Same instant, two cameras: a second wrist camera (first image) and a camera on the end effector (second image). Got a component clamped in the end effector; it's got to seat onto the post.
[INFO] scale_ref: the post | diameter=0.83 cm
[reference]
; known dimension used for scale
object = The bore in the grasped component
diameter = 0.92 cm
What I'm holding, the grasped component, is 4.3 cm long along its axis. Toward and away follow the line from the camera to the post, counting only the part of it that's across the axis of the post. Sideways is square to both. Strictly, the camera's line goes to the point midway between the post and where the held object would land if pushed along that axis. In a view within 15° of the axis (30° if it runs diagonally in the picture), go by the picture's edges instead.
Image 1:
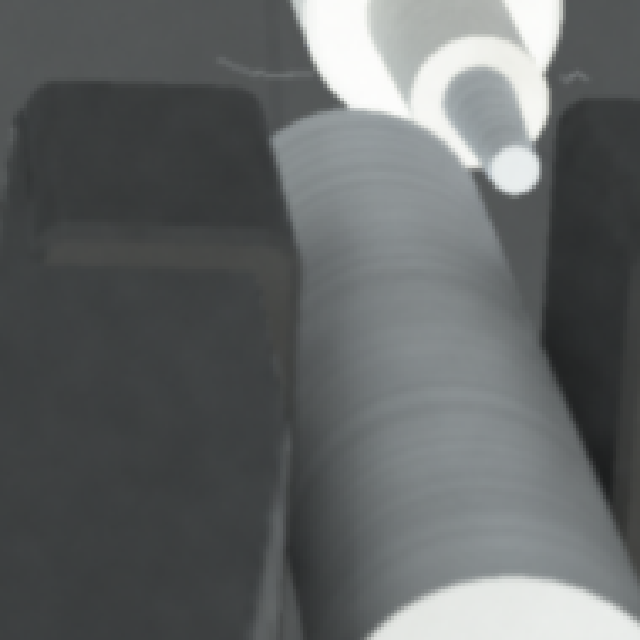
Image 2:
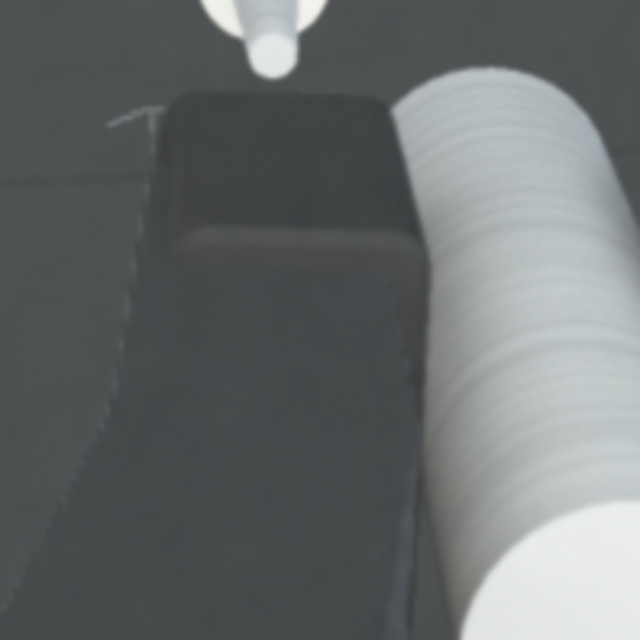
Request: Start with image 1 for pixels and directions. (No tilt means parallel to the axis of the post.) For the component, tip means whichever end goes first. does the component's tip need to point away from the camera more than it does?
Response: yes
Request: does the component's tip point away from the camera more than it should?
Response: no
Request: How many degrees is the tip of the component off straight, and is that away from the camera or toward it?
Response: 2°, toward the camera
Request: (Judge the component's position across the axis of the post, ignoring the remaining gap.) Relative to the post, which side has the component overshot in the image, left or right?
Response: Left
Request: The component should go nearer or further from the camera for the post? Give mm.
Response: Further, 5 mm.
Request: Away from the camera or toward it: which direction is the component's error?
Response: Toward the camera.
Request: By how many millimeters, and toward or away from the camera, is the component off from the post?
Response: 5 mm toward the camera.
